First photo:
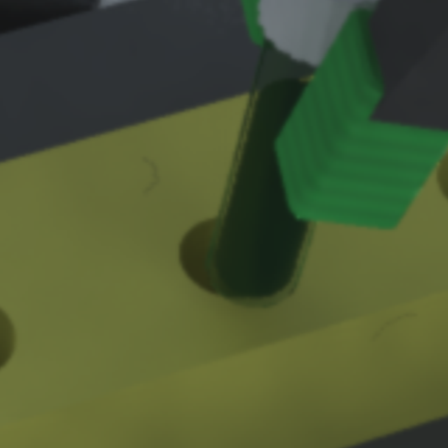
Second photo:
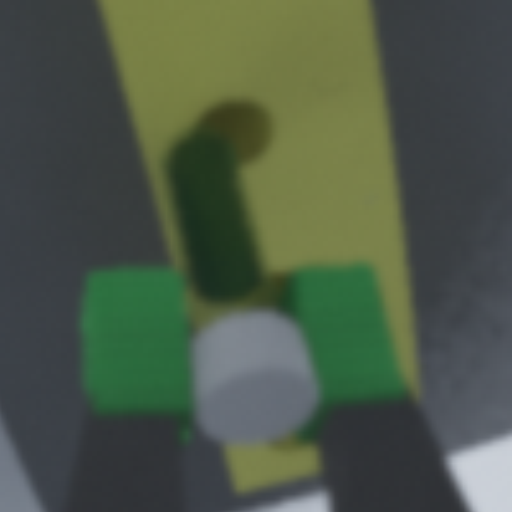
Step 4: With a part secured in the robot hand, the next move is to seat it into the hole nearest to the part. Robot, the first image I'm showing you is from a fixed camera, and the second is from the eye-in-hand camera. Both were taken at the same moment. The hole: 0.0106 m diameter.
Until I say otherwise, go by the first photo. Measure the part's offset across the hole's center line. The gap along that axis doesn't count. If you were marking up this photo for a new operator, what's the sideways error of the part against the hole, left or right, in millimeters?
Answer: Right, 2.2 mm
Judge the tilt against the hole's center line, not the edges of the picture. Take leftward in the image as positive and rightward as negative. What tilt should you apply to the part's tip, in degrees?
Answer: -2°
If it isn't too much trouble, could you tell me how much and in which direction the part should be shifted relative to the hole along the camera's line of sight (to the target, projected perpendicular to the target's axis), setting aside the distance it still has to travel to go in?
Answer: 4.6 mm away from the camera
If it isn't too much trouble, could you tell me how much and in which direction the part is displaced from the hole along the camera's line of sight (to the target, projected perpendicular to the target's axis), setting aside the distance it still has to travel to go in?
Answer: 4.6 mm toward the camera
